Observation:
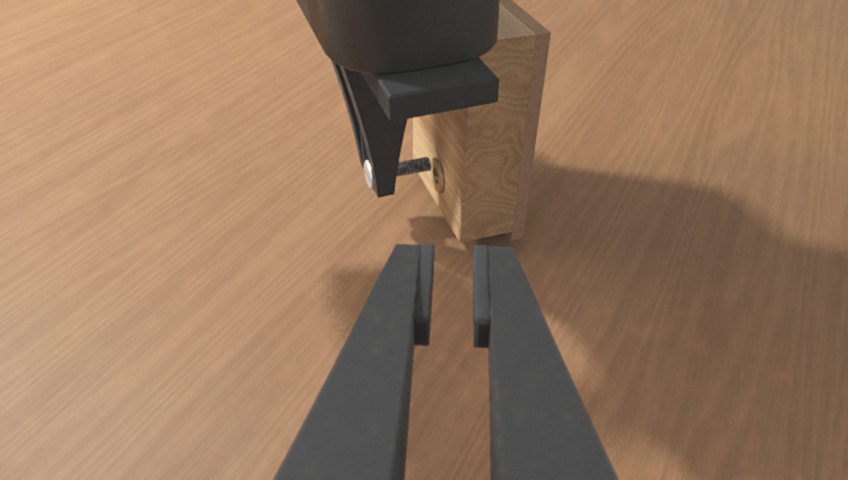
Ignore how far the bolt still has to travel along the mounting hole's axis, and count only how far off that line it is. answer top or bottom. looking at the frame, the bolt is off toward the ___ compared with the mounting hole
top
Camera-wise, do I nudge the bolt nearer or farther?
farther
